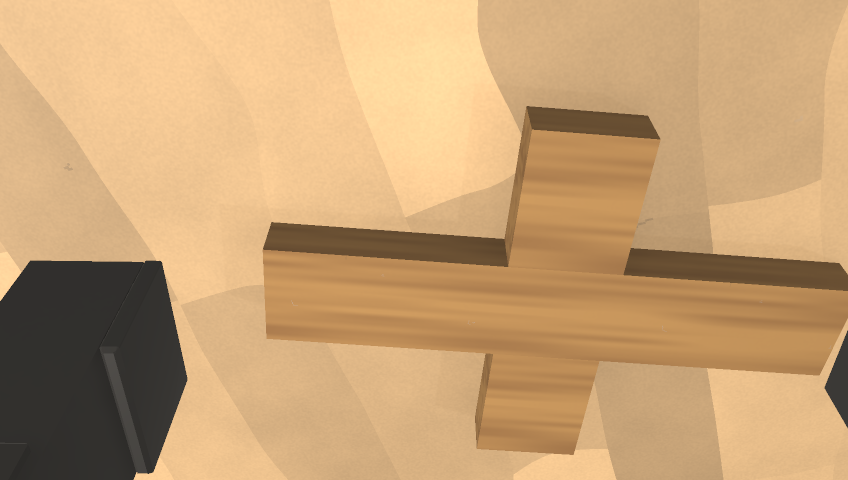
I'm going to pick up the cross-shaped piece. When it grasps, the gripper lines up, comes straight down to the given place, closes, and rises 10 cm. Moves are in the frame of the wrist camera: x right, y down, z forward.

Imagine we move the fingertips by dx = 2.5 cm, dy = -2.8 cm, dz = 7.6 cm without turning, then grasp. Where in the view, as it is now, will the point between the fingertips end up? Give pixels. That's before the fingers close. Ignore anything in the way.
[588, 157]

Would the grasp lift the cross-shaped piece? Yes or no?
Yes

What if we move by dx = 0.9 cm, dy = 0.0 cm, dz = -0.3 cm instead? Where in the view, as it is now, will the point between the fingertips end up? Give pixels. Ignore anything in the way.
[593, 328]

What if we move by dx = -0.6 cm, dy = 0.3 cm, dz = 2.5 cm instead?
[453, 328]

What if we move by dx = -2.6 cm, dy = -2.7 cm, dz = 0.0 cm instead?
[291, 97]

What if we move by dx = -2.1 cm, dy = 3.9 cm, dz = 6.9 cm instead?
[374, 478]
